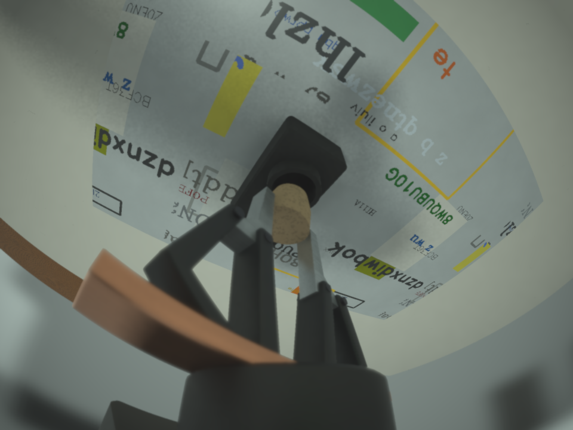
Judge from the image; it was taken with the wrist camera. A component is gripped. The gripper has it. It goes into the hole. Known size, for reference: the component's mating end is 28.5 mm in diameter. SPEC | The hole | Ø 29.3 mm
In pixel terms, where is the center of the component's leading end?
(290, 197)
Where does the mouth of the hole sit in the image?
(293, 191)
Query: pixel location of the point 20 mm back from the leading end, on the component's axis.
(283, 220)
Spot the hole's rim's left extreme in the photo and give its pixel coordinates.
(271, 191)
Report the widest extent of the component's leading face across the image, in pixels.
35 px
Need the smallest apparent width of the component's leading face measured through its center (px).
26 px
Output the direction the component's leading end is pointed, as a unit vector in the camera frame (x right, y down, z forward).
[0.19, -0.69, 0.70]
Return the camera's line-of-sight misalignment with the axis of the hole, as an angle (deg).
36 degrees
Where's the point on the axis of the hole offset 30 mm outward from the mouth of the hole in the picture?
(292, 223)
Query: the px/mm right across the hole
1.5
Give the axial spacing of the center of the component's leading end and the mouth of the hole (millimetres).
9.5 mm
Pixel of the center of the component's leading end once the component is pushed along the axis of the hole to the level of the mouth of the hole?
(290, 188)
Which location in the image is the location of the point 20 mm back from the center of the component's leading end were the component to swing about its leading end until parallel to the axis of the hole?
(289, 219)
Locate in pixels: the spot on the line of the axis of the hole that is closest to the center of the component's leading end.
(293, 200)
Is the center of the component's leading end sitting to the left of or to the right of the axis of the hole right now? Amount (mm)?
Left, 2.1 mm
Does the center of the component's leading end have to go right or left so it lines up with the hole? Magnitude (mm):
Right, 2.1 mm
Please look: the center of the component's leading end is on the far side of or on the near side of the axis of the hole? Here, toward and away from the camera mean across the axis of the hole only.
Near side
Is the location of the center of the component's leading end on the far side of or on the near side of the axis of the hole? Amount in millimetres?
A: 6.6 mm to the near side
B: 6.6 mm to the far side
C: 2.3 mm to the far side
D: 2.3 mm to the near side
D
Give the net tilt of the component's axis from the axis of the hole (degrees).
9 degrees
